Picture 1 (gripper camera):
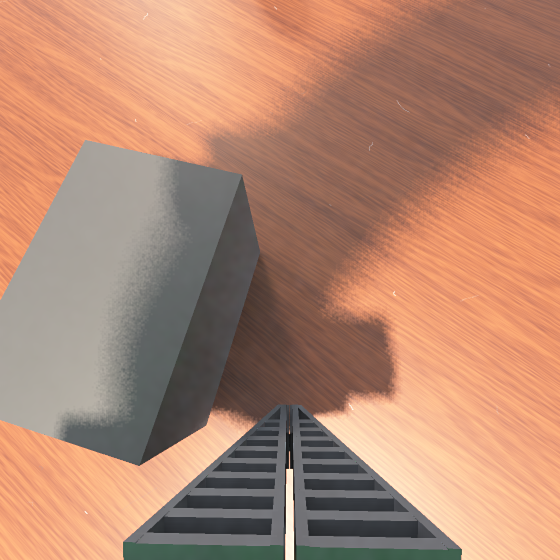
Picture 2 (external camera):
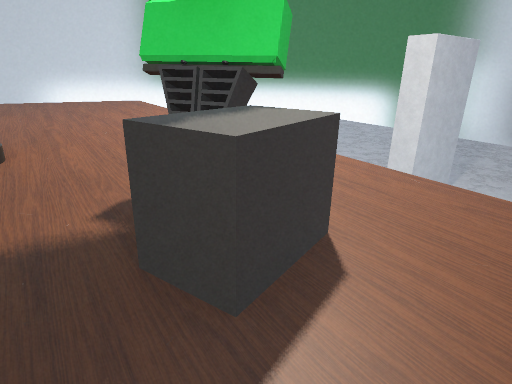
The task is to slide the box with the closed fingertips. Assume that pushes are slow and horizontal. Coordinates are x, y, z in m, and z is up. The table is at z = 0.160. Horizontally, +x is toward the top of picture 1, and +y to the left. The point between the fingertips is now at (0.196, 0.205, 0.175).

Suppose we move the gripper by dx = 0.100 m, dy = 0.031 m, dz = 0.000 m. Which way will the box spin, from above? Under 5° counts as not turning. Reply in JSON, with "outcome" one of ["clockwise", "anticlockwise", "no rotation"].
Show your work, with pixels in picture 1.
The push goes from (289, 420) to (233, 227).
In picture 1, it goes mostly up.
The center of mass is at (154, 302). Projected to the push's height, it's at (172, 312).
The push's line passes right of the center of mass.
Pushing up, right of the center of mass, turns it counterclockwise.
Answer: {"outcome": "anticlockwise"}
